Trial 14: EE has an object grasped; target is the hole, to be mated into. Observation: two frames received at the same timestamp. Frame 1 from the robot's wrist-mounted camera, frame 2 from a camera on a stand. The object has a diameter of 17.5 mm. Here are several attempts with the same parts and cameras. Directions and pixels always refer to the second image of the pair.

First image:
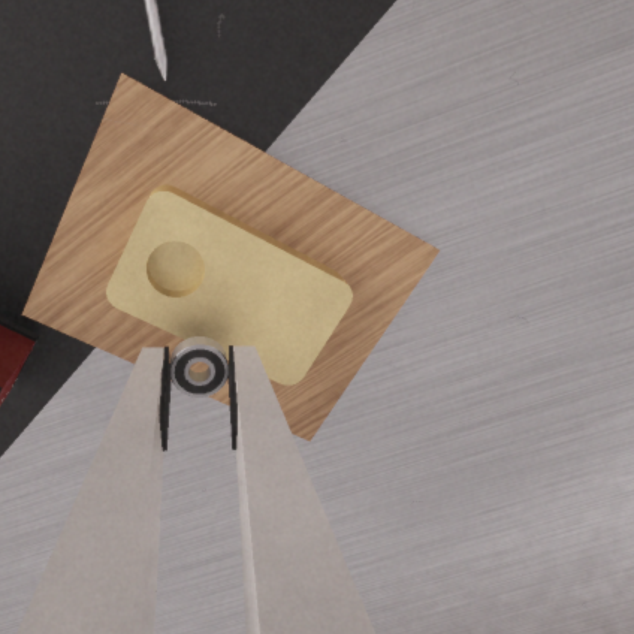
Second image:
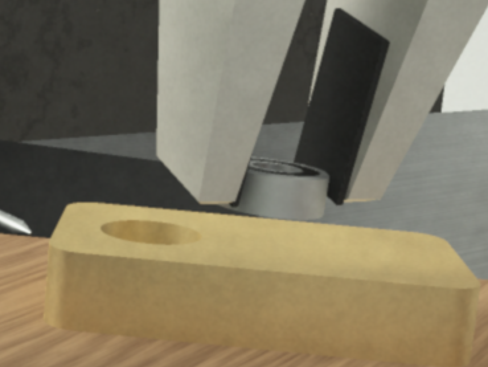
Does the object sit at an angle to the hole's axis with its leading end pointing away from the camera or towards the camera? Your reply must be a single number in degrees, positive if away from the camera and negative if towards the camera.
-1

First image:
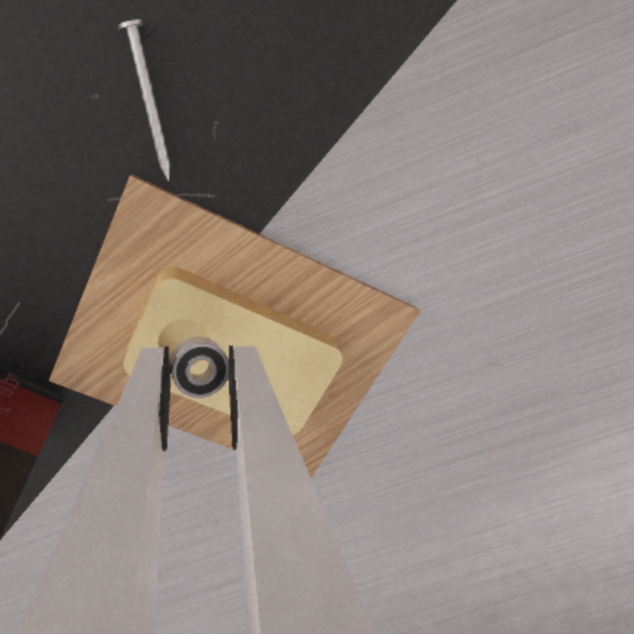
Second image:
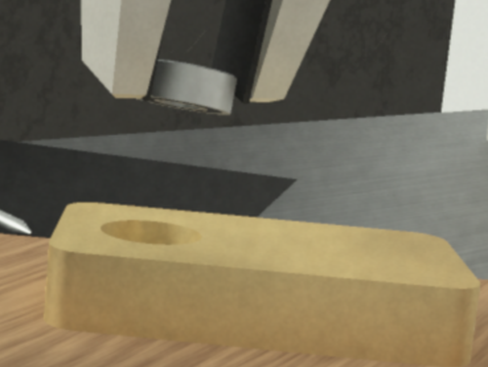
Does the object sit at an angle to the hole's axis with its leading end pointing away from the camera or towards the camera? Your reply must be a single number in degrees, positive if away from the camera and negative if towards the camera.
-12

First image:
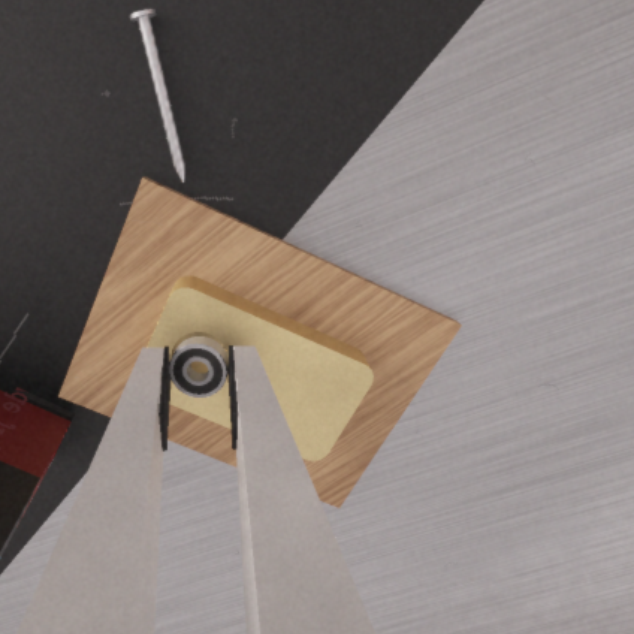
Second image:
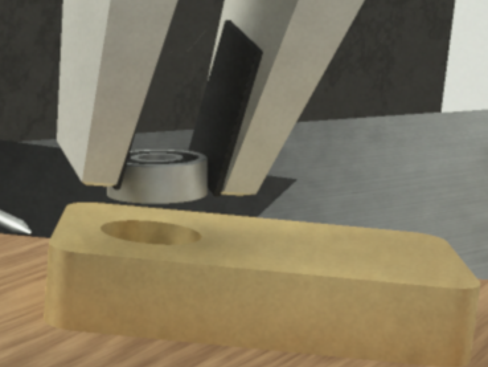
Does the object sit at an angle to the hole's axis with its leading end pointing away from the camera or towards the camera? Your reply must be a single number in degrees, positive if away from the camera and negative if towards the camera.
0
